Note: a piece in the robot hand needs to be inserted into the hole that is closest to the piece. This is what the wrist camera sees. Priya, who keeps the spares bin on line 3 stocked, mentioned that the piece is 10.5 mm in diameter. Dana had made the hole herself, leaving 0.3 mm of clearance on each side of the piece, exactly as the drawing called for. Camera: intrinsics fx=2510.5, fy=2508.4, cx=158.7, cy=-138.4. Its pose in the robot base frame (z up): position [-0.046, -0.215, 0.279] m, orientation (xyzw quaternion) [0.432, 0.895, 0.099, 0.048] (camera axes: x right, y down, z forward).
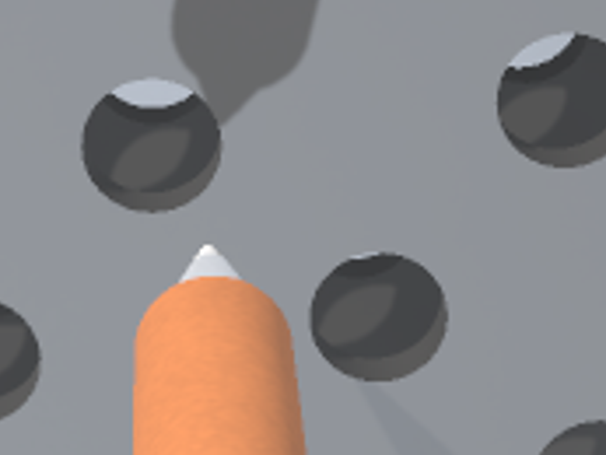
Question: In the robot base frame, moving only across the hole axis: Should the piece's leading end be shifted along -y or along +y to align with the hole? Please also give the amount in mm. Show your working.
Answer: Move right ≈ -4.1 mm, along [-0.64, 0.77, 0.00]
Move farther from the camera ≈ -3.5 mm, along [0.77, 0.64, 0.00]
y: -4.1 × 0.77 + -3.5 × 0.64 = -5.4 mm
Answer: -y, 5.4 mm
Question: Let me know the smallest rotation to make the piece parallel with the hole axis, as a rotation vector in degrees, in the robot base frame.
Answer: [0, 0, 0]
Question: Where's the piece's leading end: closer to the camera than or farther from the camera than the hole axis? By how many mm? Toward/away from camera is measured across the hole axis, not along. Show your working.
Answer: Leading end at [208, 251], hole at [151, 146]
Gap along the axis ≈ 13.5 mm
Pushed straight in, it lands at [205, 187]
Its miss has a component of 42.5 px farther from the camera
Scale that way ≈ 12.13 px/mm
Offset = 42.5 / 12.13 = 3.5 mm
Answer: farther, 3.5 mm
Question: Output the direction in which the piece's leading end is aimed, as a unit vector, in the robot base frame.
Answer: [0.00, 0.00, -1.00]
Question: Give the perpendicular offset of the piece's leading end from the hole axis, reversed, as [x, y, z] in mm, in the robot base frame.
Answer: [-0.1, -5.4, 0.0]
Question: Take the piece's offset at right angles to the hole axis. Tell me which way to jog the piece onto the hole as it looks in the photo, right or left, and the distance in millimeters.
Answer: Left, 4.1 millimeters
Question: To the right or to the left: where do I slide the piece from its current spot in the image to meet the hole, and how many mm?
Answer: To the left, 4.1 mm
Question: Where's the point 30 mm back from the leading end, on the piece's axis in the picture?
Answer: [218, 432]
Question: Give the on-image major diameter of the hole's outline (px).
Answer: 140 px
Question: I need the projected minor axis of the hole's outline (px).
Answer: 133 px
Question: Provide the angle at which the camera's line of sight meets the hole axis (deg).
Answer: 19°
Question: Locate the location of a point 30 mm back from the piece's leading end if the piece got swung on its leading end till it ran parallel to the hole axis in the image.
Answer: [218, 432]
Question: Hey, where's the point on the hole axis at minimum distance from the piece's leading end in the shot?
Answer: [151, 207]
